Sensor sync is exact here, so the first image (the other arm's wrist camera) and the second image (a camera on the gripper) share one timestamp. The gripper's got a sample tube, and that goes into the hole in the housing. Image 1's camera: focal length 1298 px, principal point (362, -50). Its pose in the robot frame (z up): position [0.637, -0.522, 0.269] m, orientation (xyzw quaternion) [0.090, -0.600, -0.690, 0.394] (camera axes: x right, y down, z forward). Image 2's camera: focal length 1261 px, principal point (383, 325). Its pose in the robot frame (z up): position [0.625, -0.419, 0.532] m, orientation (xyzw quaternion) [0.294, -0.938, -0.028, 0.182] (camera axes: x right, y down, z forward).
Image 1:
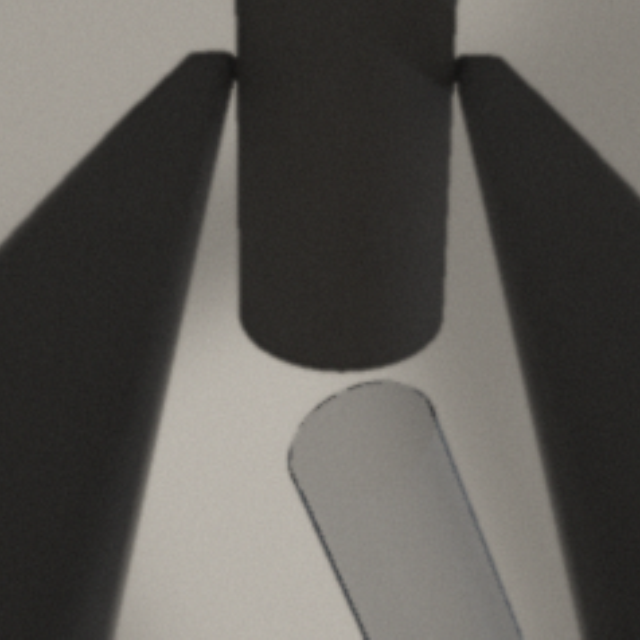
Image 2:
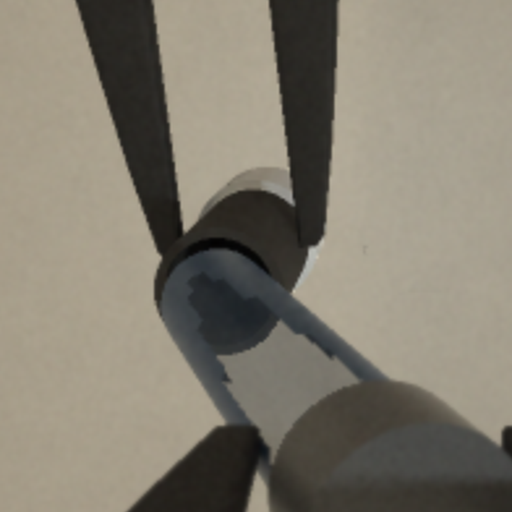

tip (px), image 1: (357, 430)
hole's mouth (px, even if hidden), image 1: (341, 309)
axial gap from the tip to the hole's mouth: 13.6 mm
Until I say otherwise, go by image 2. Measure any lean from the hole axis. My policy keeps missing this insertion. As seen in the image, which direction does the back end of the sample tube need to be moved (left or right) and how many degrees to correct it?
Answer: Left, 20 degrees
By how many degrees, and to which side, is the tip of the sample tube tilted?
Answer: 20° to the left
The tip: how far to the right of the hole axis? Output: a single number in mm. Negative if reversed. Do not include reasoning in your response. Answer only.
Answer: 1.8
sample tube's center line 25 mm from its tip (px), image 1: (431, 605)
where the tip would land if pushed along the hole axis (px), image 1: (360, 317)
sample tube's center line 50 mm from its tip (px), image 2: (297, 397)
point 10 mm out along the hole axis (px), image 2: (208, 307)
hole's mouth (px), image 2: (219, 292)
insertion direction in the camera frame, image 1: [0.02, -0.95, -0.31]
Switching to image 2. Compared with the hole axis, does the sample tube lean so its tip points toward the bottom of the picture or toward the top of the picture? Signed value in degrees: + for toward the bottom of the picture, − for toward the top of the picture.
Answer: 1
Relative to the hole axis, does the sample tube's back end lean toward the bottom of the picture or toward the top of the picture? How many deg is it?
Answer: up, 1°
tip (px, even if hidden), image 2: (215, 302)
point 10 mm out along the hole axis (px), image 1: (339, 392)
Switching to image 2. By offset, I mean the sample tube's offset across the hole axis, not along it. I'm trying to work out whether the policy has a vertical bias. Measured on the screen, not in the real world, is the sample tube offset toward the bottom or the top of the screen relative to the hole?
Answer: Top
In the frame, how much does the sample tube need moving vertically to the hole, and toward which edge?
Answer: 1.6 mm, toward the bottom edge
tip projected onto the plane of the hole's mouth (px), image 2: (229, 282)
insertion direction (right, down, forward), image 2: [0.04, -0.25, 0.97]
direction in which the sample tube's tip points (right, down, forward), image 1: [-0.32, -0.89, -0.33]
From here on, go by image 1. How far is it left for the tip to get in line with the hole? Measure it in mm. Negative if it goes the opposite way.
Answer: 1.9
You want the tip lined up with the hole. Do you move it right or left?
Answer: left
